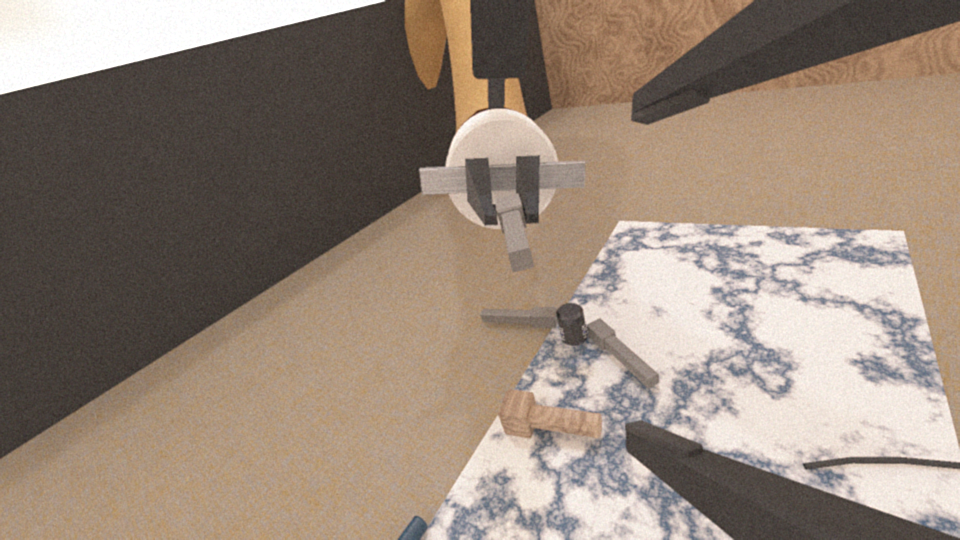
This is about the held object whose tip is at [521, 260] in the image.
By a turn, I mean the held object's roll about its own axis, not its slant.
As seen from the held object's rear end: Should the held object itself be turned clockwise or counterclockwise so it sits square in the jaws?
counterclockwise

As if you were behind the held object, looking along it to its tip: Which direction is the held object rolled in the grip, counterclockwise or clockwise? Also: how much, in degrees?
clockwise, 12.2°

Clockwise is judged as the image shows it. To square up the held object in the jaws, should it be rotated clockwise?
yes
